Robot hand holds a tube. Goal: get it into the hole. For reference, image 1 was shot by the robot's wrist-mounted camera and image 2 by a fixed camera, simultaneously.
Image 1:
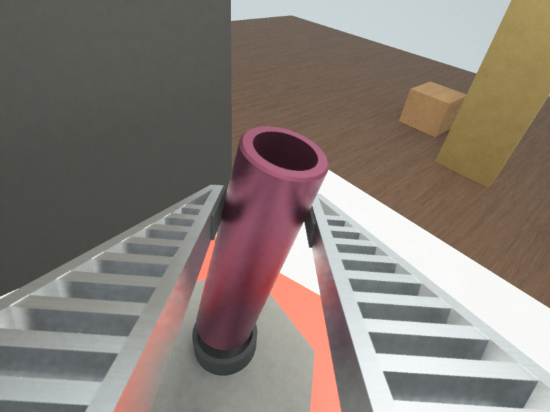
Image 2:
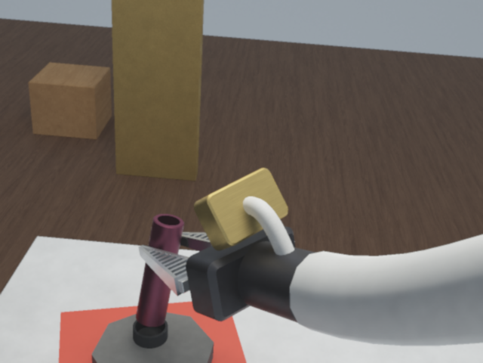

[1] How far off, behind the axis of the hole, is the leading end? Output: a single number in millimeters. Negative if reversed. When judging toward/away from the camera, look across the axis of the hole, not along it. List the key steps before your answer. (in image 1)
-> Image 1: leading end at (224, 322), hole at (225, 331)
Image 2: leading end at (150, 318), hole at (150, 325)
Let g be the gap along the axis, d the offset away from image 1's camera, and s the offset to the right in image 1
s ≈ -0.1 mm
In image 1 it looks 4.3 mm out along the axis: 0.48 g + 0.88 d = 4.3
In image 2 it looks 7.1 mm out along the axis: 0.76 g + 0.45 d + 0.47 s = 7.1
Solving: g = 9.6 mm, d = -0.4 mm
Answer: -0.4

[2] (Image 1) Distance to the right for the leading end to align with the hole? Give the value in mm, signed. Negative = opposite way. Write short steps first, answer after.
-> Leading end at (224, 322), hole at (225, 331)
Gap along the axis ≈ 9.5 mm
Pushed straight in, it lands at (225, 331)
Its miss has a component of 0.1 px to the left
Scale that way ≈ 1.94 px/mm
Offset = 0.1 / 1.94 = 0.1 mm
Answer: +0.1

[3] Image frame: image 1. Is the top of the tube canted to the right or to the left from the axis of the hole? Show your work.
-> Leading end at (224, 322)
50 mm back along its center line: (246, 261)
If it were straight, that would be at (222, 257)
The difference has a component of 23.8 px to the right
At about 2.47 px/mm, that's 23.8 / 2.47 = 9.6 mm
Its top leans asin(9.6 / 50) = 11° that way, so its leading end points to the left
Answer: right

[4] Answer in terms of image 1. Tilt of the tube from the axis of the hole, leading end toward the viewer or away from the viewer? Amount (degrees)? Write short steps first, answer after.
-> Leading end at (224, 322)
50 mm back along its center line: (246, 261)
If it were straight, that would be at (222, 257)
The difference has a component of 3.4 px toward the viewer
At about 1.9 px/mm, that's 3.4 / 1.9 = 1.8 mm
Its top leans asin(1.8 / 50) = 2° that way, so its leading end points away from the viewer
Answer: away, 2 degrees
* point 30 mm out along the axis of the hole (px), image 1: (224, 298)
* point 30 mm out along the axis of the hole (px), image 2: (150, 301)
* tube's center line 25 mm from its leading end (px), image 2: (154, 295)
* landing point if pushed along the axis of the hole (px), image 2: (150, 325)

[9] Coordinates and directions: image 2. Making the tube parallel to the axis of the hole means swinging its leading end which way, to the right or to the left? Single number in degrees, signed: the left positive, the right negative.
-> -9

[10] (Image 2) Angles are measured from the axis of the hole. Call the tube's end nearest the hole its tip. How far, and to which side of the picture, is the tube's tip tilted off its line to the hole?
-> 9° to the left

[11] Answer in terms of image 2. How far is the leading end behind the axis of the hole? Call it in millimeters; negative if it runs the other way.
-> -0.2
